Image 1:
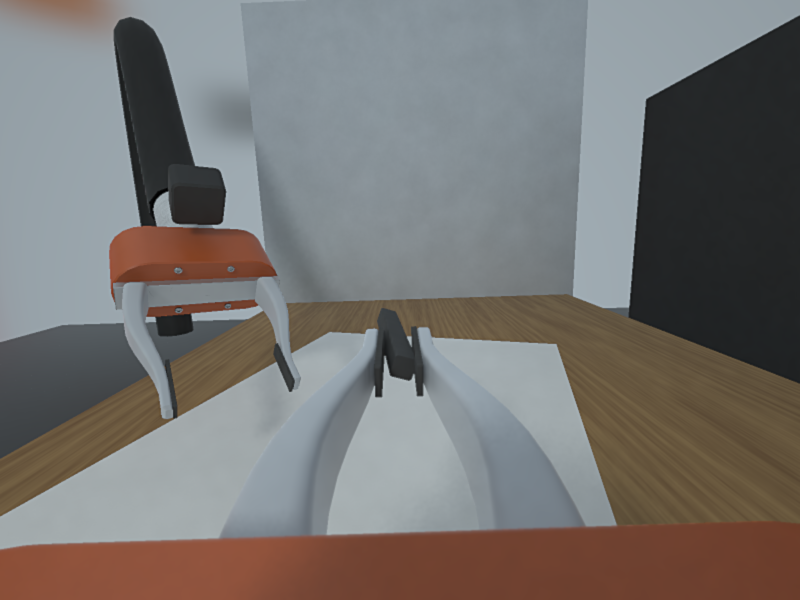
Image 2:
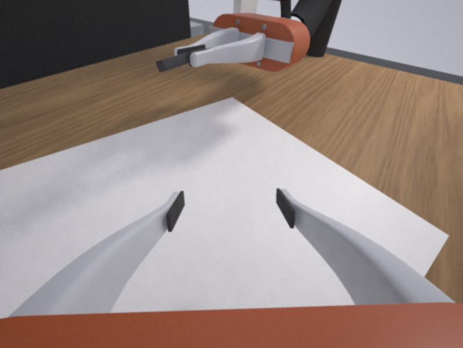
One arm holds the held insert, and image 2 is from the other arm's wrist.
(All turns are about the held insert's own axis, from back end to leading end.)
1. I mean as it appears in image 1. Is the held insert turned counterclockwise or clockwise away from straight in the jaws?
Clockwise
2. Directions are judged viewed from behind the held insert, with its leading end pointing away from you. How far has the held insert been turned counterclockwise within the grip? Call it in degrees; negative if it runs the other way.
-20
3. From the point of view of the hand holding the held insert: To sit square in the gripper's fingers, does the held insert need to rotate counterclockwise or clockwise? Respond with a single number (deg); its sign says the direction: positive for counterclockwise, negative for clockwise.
20
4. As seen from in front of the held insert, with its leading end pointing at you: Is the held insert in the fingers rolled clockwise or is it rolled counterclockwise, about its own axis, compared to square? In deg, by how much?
Counterclockwise, 20°
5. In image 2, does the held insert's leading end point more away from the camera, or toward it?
Toward
